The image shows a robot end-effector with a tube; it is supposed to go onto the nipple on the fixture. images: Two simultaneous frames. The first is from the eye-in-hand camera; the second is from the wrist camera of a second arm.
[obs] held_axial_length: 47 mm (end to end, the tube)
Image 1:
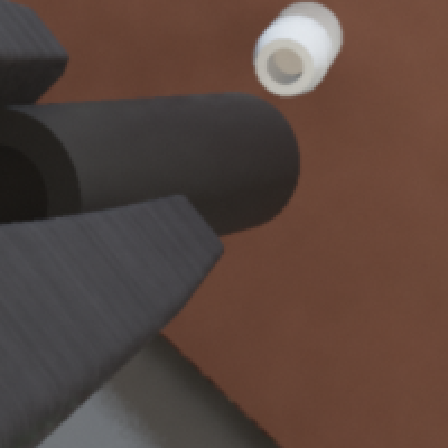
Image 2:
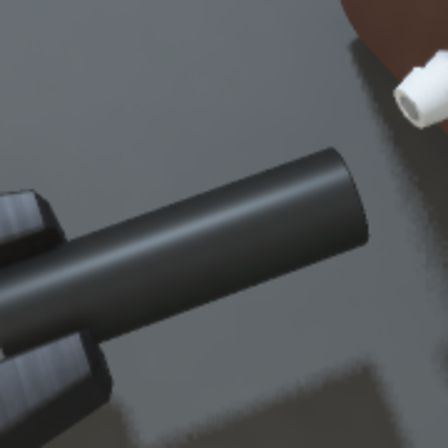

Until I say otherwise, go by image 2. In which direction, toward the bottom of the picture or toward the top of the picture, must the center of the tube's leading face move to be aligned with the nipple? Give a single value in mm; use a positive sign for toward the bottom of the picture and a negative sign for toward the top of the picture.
-4.7
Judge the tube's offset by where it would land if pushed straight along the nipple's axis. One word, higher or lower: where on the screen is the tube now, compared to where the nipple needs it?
lower
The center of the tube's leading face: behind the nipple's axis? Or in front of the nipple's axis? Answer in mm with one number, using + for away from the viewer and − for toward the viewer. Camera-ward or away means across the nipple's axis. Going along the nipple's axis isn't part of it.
6.0
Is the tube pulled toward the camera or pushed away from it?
pushed
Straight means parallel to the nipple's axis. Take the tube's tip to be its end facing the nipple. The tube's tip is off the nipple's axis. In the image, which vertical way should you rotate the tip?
Up
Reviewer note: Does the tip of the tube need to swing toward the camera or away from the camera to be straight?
The tip needs to swing 4° away from the camera.
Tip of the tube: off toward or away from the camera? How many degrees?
Toward, 4°
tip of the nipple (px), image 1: (284, 66)
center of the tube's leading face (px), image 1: (236, 161)
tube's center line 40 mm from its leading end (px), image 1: (44, 193)
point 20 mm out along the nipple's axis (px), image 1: (251, 113)
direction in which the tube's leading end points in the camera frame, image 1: [0.37, -0.01, 0.93]
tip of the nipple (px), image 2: (409, 108)
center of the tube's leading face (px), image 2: (349, 195)
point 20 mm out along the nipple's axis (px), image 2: (285, 196)
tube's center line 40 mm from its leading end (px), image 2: (55, 302)
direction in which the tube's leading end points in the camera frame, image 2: [0.93, -0.33, 0.15]
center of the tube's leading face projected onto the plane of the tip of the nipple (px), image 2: (418, 146)
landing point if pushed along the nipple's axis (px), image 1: (256, 131)
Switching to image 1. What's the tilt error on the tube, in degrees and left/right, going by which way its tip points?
11° right
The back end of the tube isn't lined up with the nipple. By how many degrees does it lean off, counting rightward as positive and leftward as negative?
-11°
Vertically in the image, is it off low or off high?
Low
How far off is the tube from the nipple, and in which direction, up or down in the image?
7.0 mm down
